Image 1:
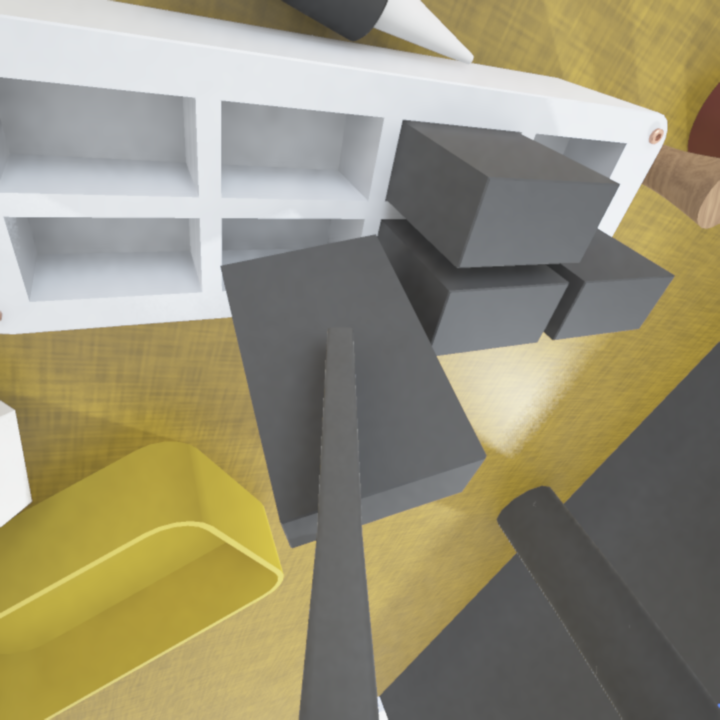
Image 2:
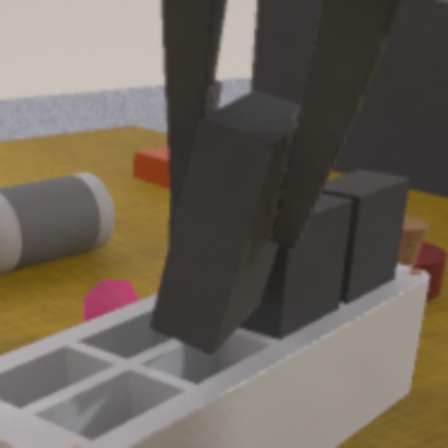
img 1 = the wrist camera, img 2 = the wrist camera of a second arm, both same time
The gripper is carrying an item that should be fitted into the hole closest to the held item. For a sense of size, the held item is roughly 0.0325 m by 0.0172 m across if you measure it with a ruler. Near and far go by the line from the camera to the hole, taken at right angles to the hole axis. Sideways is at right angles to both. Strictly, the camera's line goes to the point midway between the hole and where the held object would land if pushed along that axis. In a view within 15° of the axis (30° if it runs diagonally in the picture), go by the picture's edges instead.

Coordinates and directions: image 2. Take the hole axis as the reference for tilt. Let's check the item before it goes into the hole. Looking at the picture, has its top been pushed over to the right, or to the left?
Right
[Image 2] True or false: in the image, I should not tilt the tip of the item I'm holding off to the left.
True
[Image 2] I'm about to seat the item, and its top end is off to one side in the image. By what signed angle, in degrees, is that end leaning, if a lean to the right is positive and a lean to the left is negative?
11°
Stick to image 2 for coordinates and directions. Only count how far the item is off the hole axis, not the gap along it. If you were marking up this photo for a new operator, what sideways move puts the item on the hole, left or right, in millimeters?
Right, 1 mm
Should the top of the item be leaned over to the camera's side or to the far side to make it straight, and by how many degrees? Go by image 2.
To the far side, 9 degrees.
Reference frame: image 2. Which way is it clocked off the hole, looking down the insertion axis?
Counterclockwise
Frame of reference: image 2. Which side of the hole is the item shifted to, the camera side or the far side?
The camera side, 1 mm.
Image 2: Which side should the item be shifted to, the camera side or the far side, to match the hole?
The far side, 1 mm.
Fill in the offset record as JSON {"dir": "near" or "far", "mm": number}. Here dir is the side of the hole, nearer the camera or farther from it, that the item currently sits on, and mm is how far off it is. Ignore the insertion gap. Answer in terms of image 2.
{"dir": "near", "mm": 1}
